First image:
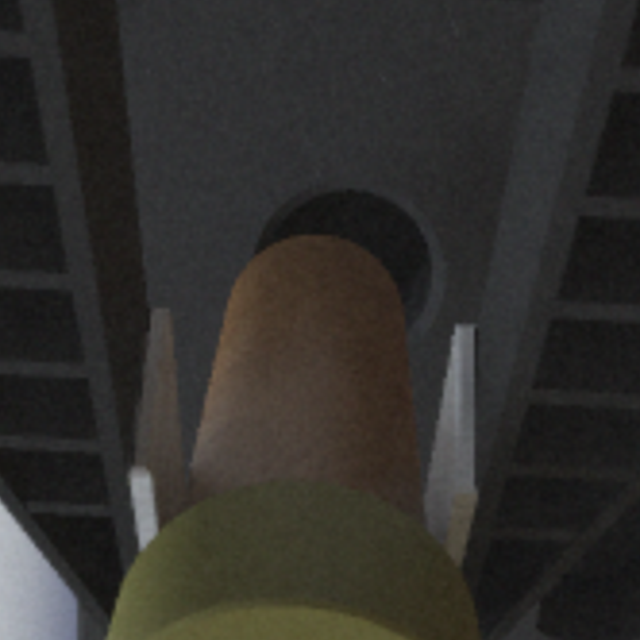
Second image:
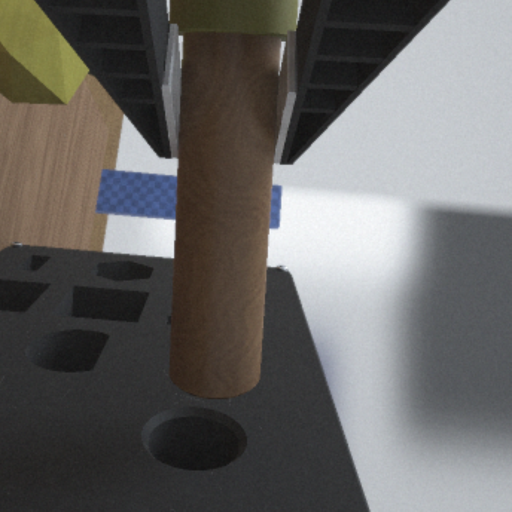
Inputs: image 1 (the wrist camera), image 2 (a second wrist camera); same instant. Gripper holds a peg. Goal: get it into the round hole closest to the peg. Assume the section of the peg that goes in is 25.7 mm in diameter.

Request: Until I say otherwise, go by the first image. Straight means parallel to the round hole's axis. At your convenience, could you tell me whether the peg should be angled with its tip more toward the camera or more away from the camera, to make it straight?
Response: Toward
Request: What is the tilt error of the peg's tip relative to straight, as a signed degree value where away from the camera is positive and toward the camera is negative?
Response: +2°
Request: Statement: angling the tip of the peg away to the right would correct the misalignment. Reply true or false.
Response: true
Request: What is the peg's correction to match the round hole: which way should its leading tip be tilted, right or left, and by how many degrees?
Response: Right, 2 degrees
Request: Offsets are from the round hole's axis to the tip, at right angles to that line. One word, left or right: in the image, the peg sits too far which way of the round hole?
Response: left
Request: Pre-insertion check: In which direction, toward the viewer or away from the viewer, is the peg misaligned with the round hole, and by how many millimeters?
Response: Away from the viewer, 1 mm
